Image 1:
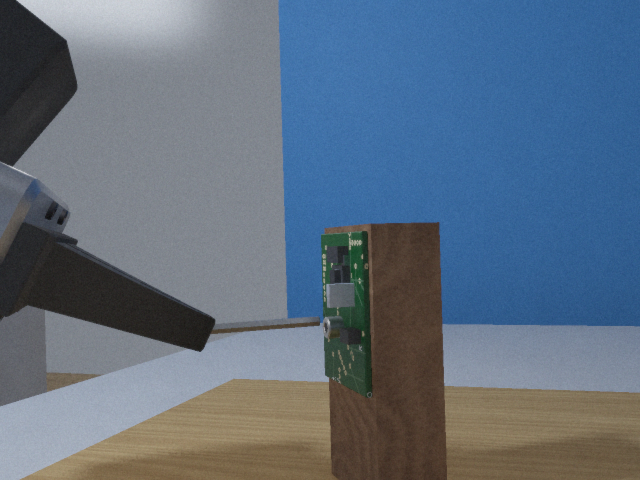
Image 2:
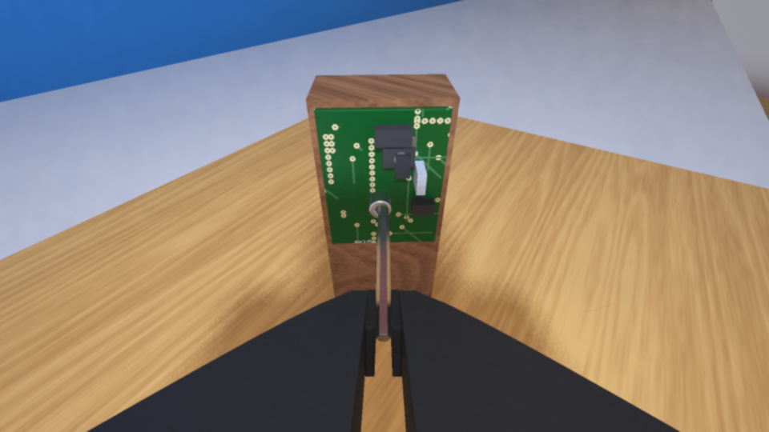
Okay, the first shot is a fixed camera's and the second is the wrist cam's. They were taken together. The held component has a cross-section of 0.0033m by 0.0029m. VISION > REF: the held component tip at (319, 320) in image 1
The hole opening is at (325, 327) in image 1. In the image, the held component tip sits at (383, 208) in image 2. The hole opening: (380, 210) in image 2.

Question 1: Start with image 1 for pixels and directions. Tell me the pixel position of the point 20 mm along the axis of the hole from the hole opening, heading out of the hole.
(263, 332)

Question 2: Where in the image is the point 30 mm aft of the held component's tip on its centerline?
(222, 328)

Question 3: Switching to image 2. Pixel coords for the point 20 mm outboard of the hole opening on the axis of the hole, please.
(382, 257)

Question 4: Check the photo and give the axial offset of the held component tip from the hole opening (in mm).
2.4 mm

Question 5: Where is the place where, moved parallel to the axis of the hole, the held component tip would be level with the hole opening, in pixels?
(383, 204)

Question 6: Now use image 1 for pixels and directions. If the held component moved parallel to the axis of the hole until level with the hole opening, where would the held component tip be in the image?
(326, 320)

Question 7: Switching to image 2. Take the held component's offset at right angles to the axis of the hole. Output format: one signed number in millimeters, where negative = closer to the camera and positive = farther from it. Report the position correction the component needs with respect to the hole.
2.4

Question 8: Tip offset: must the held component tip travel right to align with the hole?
No

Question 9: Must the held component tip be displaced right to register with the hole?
No

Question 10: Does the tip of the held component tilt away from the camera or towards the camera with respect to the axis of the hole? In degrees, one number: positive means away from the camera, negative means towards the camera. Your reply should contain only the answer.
-1

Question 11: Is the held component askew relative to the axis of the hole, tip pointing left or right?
Right

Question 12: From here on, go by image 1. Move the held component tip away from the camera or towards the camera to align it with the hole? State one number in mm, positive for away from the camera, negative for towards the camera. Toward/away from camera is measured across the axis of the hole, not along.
1.2
